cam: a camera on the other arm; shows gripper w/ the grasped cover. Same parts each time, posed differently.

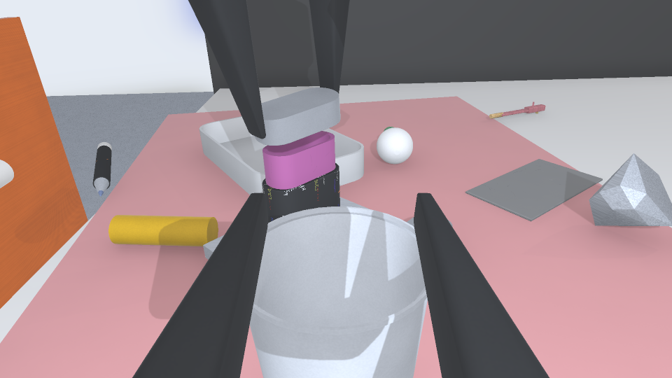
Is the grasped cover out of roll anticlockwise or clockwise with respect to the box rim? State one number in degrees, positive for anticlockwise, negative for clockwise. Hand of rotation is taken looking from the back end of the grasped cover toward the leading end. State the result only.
-10

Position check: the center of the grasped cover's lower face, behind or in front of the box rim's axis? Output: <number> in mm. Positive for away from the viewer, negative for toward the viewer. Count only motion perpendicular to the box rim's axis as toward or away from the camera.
0.0

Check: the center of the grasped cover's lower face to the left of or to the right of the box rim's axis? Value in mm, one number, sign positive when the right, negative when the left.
0.0

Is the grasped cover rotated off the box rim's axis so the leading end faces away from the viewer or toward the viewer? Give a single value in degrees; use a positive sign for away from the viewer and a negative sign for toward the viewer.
7

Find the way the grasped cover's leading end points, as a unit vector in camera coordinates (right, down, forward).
[0.06, 0.83, 0.55]

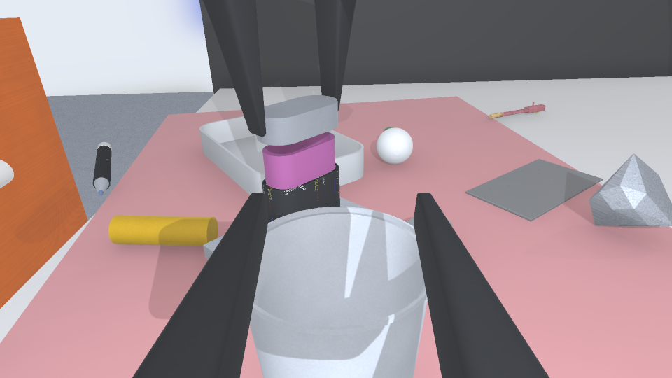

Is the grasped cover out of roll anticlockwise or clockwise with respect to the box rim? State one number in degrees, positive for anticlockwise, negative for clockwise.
0

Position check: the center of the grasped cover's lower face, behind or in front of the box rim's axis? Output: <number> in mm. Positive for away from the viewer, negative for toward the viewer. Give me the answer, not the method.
0.0

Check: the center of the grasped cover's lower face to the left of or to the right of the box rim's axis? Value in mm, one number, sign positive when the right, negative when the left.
0.0

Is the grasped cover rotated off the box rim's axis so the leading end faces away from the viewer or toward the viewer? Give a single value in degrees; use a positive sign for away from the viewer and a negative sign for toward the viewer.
0

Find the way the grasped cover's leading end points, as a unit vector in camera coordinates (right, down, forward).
[0.02, 0.89, 0.45]

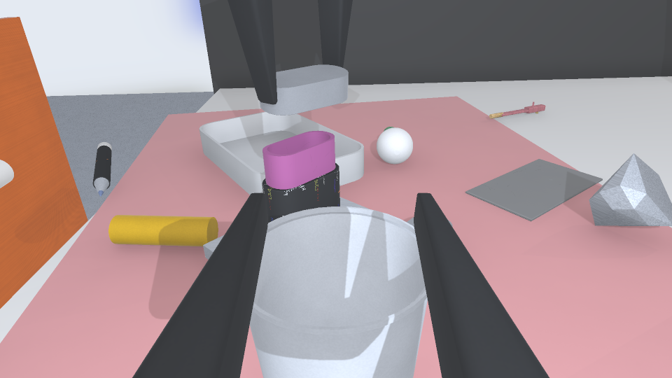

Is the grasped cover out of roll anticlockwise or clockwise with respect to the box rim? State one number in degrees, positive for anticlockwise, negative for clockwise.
-12

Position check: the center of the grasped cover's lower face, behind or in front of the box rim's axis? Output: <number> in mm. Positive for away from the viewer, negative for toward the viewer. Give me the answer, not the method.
4.9

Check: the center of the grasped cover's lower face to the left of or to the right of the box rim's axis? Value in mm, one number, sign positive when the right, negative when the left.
5.0

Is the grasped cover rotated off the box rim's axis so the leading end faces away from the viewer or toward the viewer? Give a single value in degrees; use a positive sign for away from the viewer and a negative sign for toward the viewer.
6

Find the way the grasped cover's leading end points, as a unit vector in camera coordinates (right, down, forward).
[-0.02, 0.84, 0.54]

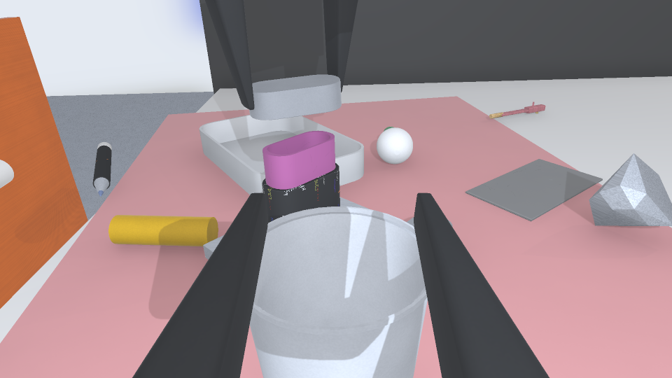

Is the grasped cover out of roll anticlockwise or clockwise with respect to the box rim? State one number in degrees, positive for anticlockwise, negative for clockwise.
-31

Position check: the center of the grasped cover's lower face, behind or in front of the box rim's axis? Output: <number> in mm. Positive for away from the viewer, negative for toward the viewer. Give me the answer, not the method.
4.3

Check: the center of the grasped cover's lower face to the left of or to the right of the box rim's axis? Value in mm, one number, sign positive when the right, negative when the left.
-0.8

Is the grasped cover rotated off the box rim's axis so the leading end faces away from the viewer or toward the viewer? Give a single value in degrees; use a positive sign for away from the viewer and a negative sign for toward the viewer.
1

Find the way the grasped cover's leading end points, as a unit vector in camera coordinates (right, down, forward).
[0.05, 0.88, 0.47]

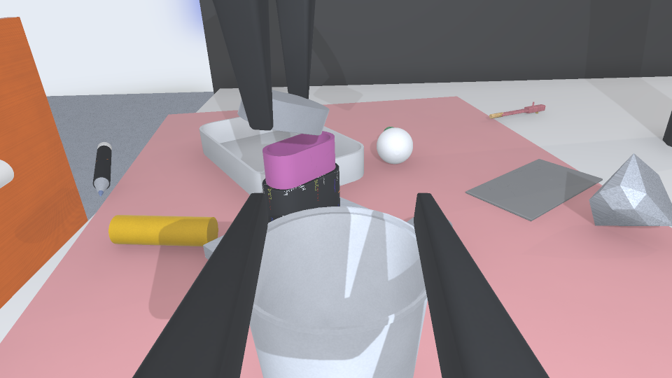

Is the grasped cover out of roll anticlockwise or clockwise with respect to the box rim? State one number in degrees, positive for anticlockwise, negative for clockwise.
0

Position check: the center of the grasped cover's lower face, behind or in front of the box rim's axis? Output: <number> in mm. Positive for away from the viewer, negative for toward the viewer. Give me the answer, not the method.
-9.1

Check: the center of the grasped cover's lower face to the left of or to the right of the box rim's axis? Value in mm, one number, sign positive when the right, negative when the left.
-10.4

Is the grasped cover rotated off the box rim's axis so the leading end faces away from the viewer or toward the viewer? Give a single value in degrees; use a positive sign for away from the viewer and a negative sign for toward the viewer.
-6

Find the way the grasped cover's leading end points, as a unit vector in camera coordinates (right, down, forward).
[-0.33, 0.90, 0.29]

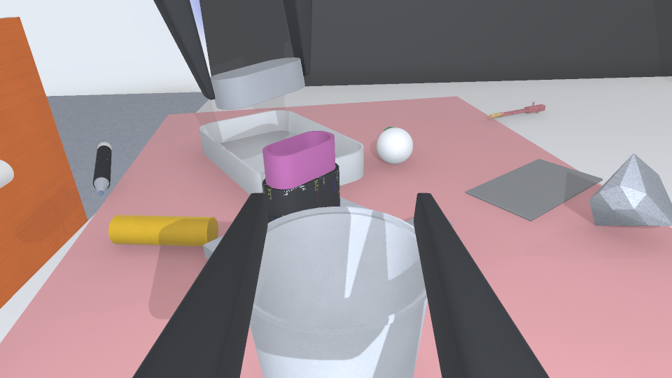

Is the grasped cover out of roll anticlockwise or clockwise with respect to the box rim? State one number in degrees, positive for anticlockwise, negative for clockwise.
-1

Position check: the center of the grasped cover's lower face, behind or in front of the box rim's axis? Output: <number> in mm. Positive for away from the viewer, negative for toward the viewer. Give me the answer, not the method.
-1.8

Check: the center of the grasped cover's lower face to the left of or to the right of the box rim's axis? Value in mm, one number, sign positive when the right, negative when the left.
-20.5

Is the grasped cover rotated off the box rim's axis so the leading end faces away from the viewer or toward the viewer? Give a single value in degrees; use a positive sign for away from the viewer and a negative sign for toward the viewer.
-2

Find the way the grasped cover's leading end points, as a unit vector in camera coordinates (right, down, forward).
[0.14, 0.89, 0.42]
